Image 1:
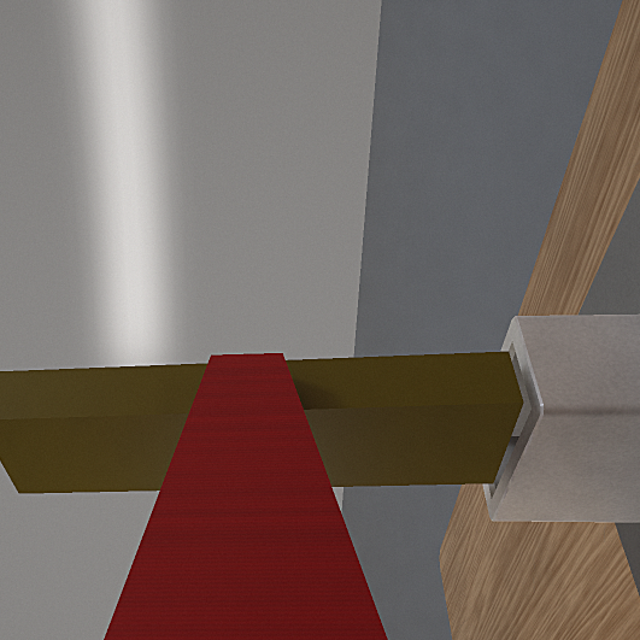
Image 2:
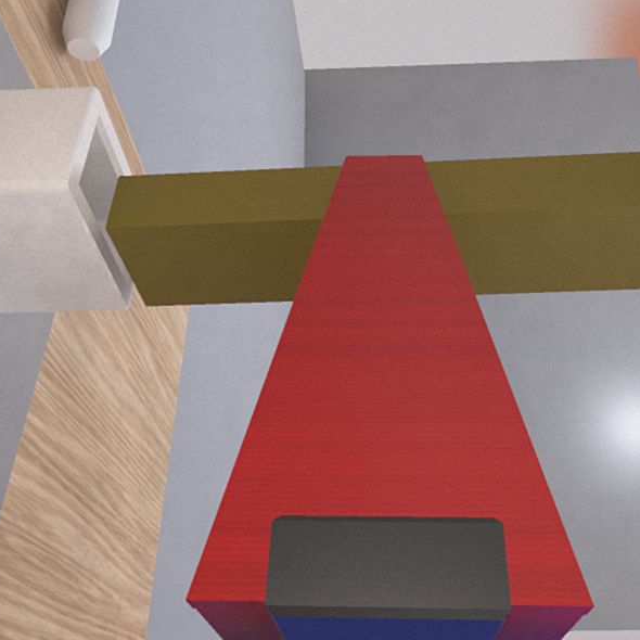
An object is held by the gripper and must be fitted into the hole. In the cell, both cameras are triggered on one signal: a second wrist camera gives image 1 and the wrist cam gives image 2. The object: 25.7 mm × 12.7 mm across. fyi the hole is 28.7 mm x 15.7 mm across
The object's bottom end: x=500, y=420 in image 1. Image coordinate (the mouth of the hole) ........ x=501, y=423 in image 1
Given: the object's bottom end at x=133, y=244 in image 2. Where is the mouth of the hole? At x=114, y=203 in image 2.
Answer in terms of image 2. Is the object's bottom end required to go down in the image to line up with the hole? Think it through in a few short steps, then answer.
Tip at x=133, y=244, hole at x=114, y=203
Gap along the axis ≈ 2.7 mm
Pushed straight in, it lands at x=119, y=244
Its miss has a component of 40.9 px down in the image
Scale that way ≈ 5.1 px/mm
Offset = 40.9 / 5.1 = 8.0 mm
So: no
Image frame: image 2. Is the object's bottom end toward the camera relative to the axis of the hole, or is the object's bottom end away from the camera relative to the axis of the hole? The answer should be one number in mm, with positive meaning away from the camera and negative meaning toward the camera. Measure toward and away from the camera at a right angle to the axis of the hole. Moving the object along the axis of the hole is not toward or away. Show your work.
Image 2: tip at x=133, y=244, hole at x=114, y=203
Image 1: tip at x=500, y=420, hole at x=501, y=423
Let g be the gap along the axis, d the offset away from image 2's camera, and s the offset downward in image 2
s ≈ 8.0 mm
In image 2 it looks 3.2 mm out along the axis: 0.95 g + 0.32 d - 0.01 s = 3.2
In image 1 it looks -0.6 mm across the axis (down is positive): -0.98 d + 0.19 s = -0.6
Solving: g = 2.7 mm, d = 2.2 mm
So: 2.2
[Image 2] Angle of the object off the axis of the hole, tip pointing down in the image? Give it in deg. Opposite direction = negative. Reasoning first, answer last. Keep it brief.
Tip at x=133, y=244
50 mm back along its center line: x=385, y=233
If it were straight, that would be at x=385, y=236
The difference has a component of 3.2 px up in the image
At about 5.14 px/mm, that's 3.2 / 5.14 = 0.6 mm
Its back end leans asin(0.6 / 50) = 1° that way, so its tip points down in the image
So: 1
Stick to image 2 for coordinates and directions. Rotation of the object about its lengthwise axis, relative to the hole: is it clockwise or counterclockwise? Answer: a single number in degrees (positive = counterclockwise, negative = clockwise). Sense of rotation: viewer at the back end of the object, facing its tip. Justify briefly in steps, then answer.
Across its tip, its midline runs from x=127, y=270 to x=138, y=219
Matched to the hole, that would run from x=127, y=270 to x=138, y=219
So it's rolled about 0°
So: 0
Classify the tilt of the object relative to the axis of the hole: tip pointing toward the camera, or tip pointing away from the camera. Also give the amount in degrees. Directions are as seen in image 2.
away, 2°
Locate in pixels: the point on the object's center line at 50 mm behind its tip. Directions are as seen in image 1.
x=248, y=428
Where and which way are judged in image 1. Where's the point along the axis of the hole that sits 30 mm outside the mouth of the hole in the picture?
x=356, y=423
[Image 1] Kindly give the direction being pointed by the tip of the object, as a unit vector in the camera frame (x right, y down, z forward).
[0.99, -0.03, -0.10]
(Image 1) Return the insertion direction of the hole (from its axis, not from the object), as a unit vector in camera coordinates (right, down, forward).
[1.00, 0.00, -0.08]
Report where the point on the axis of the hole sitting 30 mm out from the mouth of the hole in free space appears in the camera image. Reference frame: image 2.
x=267, y=198
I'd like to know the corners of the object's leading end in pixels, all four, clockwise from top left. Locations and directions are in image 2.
x=118, y=176, x=156, y=257, x=146, y=306, x=105, y=228
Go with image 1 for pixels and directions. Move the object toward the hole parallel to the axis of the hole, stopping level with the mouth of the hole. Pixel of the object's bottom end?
x=514, y=420
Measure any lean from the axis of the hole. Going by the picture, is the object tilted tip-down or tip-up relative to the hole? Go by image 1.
tip-up
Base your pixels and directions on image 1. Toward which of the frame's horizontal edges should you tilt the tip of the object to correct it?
Toward the bottom edge
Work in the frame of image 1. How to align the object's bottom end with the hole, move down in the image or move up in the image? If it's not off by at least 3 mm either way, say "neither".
neither
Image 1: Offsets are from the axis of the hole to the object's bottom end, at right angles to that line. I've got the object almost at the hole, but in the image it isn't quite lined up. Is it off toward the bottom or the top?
top
